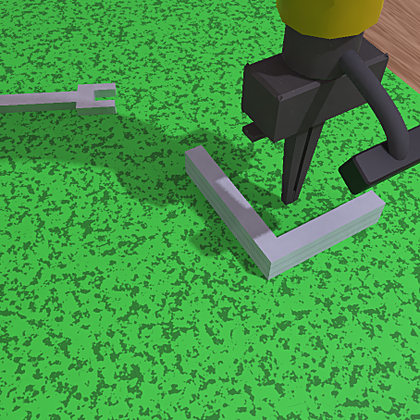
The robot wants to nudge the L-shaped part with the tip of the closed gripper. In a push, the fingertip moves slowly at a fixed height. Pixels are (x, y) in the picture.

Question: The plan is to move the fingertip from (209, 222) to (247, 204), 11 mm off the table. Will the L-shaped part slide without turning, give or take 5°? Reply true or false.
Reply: false
